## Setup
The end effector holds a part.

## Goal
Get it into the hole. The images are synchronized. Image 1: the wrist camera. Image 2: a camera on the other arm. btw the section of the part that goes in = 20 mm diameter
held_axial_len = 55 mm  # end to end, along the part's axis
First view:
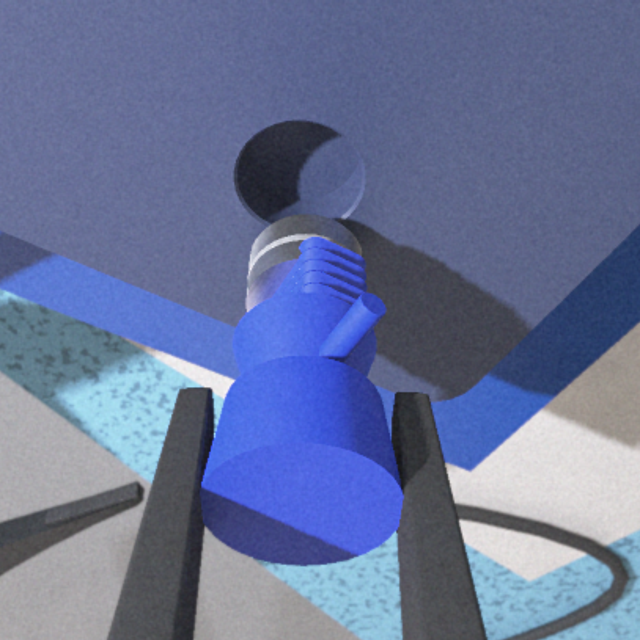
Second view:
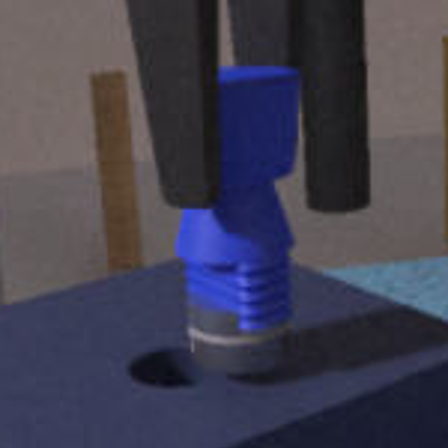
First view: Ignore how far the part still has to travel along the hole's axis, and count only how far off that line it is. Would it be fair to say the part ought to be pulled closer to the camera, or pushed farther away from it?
pulled

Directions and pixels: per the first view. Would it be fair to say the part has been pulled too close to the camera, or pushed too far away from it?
pushed

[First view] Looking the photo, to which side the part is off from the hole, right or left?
Right
